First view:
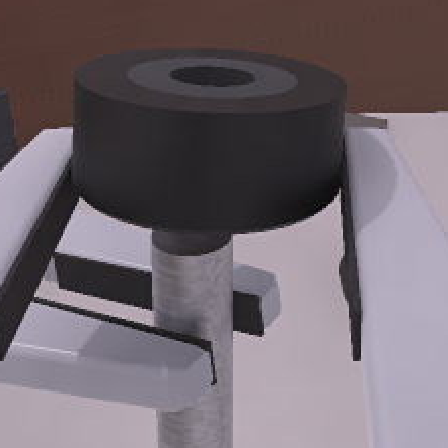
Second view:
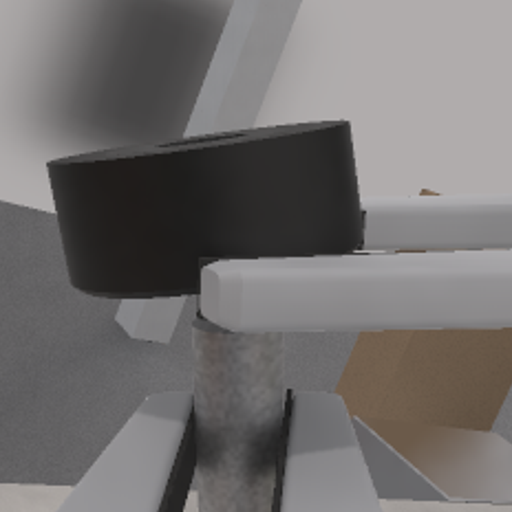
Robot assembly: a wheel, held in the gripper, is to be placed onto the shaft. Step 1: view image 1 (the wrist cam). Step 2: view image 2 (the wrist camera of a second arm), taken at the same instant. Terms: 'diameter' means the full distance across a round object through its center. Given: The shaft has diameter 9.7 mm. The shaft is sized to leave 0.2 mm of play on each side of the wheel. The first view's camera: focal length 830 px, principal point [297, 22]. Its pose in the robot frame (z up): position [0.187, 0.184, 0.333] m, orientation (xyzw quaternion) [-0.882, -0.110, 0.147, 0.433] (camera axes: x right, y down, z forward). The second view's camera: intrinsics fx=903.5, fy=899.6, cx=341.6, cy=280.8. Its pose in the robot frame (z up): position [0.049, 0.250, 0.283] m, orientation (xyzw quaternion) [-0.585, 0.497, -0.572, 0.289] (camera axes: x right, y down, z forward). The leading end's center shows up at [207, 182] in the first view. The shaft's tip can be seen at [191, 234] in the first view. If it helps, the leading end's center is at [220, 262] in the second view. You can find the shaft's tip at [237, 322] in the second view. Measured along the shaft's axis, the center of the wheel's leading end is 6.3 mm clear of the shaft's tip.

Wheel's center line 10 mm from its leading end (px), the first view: [211, 101]
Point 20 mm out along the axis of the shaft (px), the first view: [189, 77]
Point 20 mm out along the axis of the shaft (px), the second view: [233, 134]
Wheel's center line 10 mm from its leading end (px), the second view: [205, 170]
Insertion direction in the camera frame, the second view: [0.00, 0.98, 0.20]
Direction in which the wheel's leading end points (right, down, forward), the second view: [0.13, 0.97, 0.21]
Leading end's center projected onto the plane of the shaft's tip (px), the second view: [222, 319]
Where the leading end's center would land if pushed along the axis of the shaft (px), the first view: [207, 230]

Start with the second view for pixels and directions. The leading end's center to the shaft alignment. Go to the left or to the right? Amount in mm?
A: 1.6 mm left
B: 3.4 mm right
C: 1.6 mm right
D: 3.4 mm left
C

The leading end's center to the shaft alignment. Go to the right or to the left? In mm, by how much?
1.6 mm right

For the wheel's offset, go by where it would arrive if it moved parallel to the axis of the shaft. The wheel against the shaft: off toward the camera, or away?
away
